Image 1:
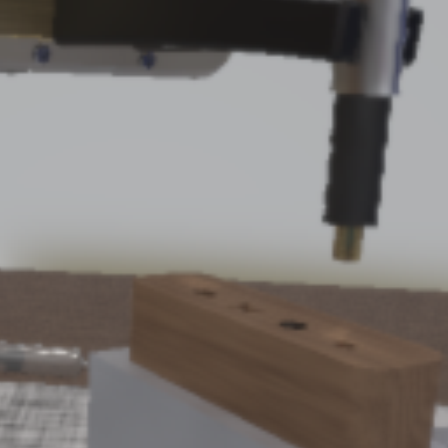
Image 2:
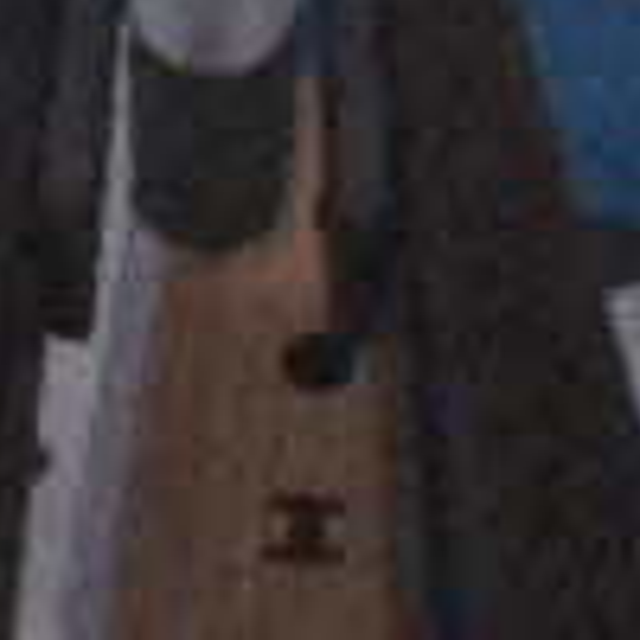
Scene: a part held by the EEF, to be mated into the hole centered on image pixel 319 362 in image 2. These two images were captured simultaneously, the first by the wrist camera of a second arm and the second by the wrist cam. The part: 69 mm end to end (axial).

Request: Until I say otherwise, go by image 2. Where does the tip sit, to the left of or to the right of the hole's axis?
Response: left
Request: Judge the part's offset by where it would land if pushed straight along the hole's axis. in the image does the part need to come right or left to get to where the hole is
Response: right
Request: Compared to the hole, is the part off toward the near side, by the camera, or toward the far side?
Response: Toward the far side, 3.6 mm.
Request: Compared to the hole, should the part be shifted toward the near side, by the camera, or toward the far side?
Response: Toward the near side, 3.6 mm.
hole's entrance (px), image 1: [293, 325]
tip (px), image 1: [346, 259]
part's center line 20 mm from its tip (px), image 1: [356, 160]
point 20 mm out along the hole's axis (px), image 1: [302, 229]
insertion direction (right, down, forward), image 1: [-0.05, 0.96, 0.28]
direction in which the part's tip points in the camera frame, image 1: [-0.04, 0.96, 0.29]
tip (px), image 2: [206, 237]
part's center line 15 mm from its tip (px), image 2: [211, 131]
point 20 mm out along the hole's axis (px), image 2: [336, 245]
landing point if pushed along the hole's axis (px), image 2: [204, 318]
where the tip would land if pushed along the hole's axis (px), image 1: [338, 324]
